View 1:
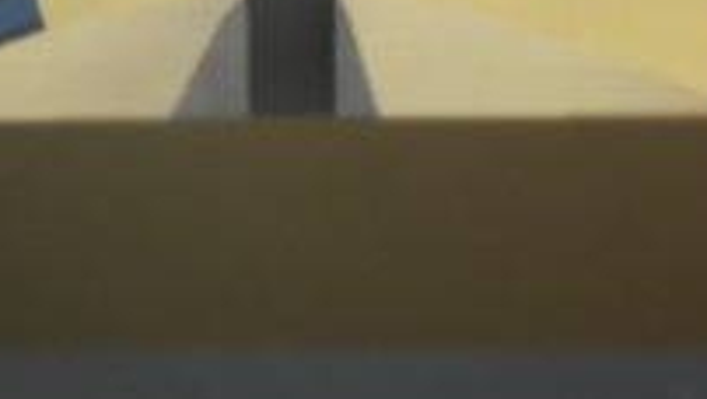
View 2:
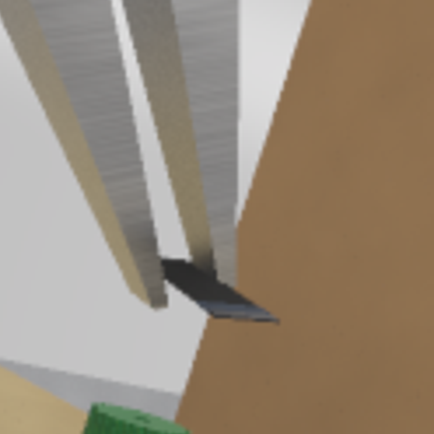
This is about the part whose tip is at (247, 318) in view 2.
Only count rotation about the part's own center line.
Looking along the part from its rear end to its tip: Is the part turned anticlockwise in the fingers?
Yes
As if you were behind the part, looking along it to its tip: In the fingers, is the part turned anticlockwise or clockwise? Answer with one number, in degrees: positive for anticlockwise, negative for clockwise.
20
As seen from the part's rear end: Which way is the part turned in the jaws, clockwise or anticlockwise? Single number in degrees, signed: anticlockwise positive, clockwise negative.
20
